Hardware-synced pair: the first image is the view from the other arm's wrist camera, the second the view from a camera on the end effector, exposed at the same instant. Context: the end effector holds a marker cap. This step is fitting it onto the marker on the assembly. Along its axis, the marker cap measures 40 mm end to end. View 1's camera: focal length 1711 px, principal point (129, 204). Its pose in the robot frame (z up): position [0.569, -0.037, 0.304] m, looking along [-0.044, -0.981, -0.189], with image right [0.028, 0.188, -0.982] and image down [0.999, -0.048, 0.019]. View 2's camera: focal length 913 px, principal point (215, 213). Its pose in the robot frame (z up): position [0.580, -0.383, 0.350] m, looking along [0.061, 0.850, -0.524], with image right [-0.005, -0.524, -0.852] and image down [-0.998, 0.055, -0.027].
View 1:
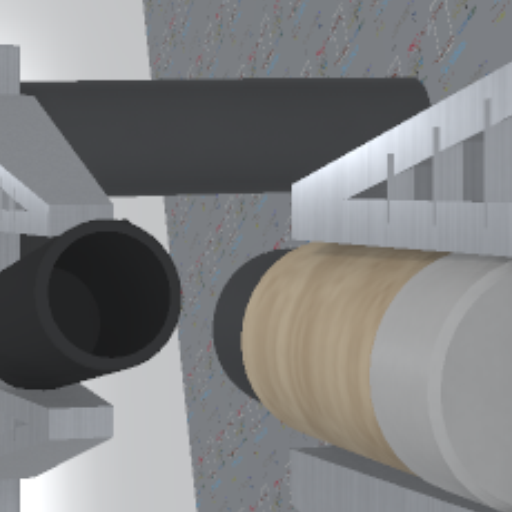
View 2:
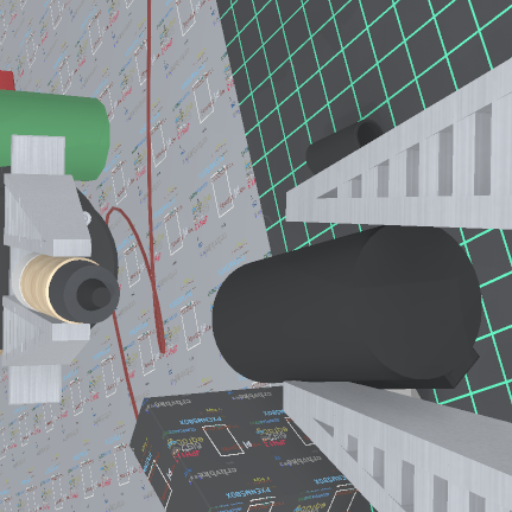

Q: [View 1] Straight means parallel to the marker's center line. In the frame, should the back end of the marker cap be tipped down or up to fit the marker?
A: up
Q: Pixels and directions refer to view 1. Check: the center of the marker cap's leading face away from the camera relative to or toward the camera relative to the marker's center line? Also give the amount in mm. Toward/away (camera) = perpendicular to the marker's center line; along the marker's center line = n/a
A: Away, 5.4 mm
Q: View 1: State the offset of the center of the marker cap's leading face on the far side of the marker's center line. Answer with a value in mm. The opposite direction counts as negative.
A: 5.4
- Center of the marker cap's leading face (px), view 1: (109, 294)
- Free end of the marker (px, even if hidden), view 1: (259, 320)
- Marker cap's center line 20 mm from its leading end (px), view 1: (70, 311)
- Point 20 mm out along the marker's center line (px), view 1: (190, 305)
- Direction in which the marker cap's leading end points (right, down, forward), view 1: [0.29, -0.17, -0.94]
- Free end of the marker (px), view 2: (101, 297)
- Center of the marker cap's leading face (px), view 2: (266, 321)
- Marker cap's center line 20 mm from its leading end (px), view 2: (331, 311)
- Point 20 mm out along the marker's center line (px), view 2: (132, 305)
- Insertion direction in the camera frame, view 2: [-0.44, -0.01, 0.90]
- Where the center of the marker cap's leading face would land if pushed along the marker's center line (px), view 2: (122, 287)
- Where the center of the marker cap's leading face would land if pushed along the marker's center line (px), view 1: (310, 342)
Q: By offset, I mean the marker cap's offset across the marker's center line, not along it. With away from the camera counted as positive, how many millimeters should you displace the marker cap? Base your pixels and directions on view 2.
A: -4.3 mm
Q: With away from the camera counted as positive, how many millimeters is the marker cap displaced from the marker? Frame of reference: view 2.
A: 4.3 mm
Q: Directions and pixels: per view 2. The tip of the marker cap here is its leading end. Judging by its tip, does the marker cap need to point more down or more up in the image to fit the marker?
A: up
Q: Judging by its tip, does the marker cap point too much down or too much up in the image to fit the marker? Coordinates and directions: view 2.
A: down
